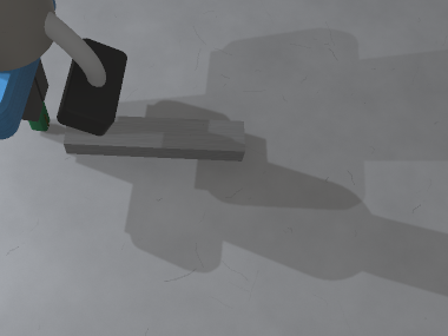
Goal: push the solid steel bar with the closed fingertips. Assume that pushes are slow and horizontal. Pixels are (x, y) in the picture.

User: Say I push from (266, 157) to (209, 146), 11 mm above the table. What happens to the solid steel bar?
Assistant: It slides along with almost no turn.
